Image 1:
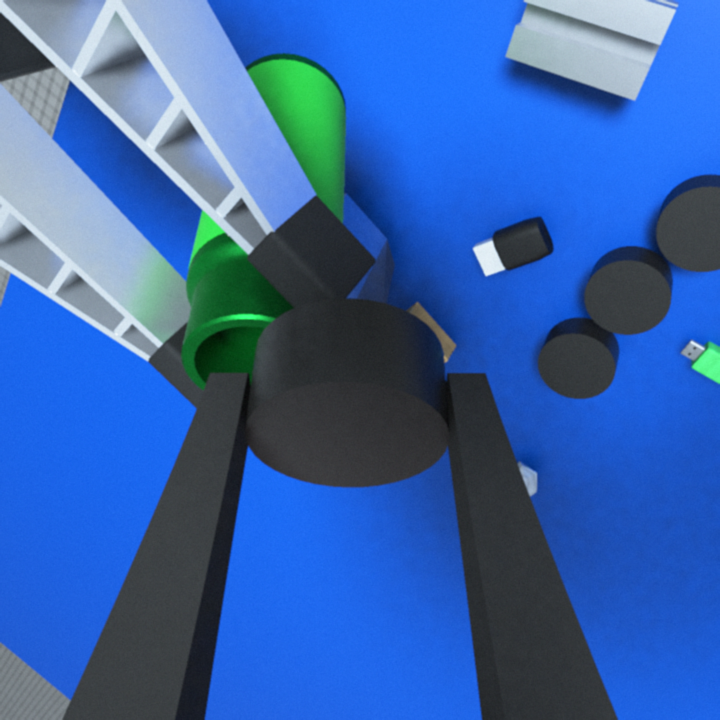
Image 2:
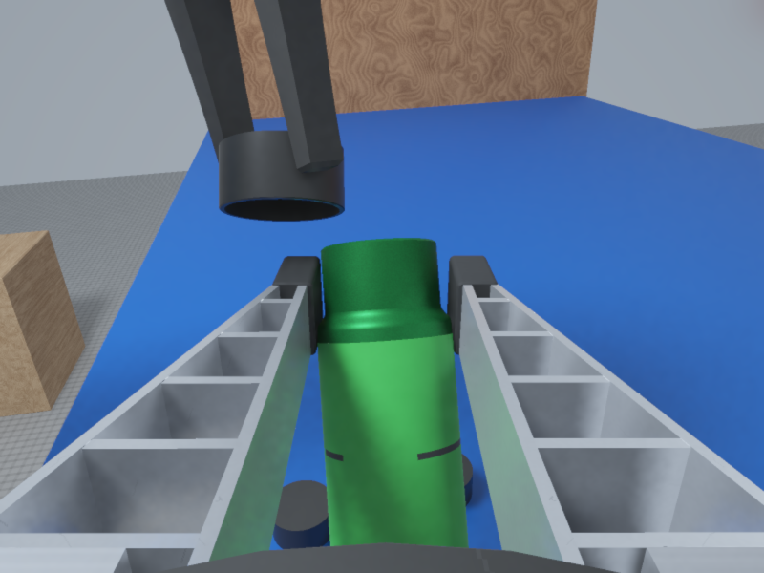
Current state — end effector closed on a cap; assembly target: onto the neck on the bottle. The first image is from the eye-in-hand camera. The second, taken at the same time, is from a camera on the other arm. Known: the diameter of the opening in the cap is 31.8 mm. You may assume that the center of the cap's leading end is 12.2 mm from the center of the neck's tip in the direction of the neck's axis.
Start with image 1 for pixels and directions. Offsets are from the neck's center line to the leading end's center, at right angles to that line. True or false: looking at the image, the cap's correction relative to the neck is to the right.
False
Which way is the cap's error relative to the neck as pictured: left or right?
Right
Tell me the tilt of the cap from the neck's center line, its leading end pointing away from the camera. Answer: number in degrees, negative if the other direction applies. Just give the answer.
-3
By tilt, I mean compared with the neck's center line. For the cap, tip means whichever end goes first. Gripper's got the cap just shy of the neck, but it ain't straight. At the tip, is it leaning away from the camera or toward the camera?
Toward
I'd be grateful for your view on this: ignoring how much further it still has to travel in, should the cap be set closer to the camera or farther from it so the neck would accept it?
farther
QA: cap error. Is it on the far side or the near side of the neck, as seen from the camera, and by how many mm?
Near side, 18.9 mm
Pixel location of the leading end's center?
(349,360)
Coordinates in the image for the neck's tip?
(254,367)
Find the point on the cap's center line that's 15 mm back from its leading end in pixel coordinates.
(347,429)
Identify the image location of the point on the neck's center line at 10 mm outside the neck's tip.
(249,404)
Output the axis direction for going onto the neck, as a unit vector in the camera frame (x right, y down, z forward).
[0.00, -0.76, 0.65]
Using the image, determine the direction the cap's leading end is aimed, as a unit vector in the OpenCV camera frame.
[0.02, -0.80, 0.61]
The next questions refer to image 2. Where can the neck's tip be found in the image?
(378,245)
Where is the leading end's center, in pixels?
(282,211)
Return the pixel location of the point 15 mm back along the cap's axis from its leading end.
(282,158)
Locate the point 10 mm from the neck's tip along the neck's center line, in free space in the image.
(375,208)
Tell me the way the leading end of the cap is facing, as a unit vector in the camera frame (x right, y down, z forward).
[0.02, 1.00, -0.06]
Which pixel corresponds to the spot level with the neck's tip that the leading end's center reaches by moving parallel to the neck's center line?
(285,254)
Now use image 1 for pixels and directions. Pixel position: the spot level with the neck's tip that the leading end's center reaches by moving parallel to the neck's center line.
(350,313)
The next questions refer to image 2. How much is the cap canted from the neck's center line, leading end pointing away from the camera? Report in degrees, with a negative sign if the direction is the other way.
-1
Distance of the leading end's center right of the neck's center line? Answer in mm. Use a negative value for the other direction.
-25.4
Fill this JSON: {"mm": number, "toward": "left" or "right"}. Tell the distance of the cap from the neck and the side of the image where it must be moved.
{"mm": 25.4, "toward": "right"}
